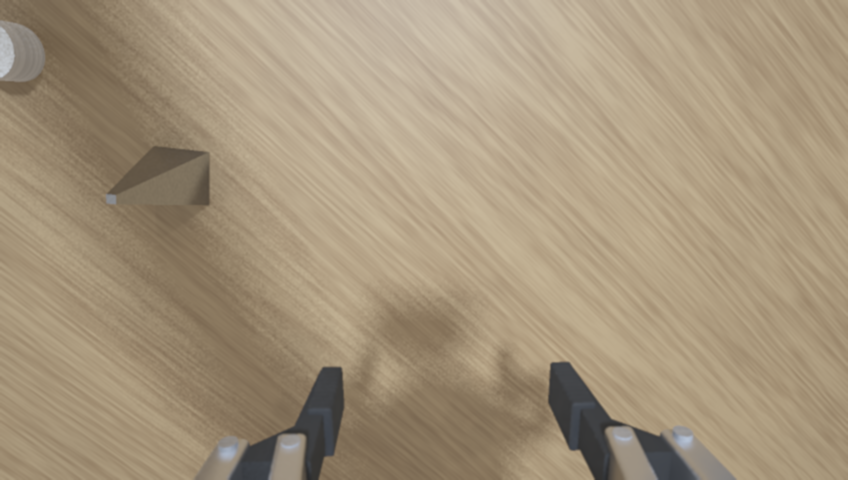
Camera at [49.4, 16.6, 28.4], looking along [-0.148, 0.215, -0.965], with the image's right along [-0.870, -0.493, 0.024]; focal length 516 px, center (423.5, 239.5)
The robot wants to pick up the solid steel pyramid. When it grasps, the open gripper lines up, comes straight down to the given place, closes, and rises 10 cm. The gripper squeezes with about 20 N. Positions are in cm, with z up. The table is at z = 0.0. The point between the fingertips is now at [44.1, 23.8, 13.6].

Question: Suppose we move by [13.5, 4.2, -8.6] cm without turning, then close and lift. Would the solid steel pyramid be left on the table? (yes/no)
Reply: yes
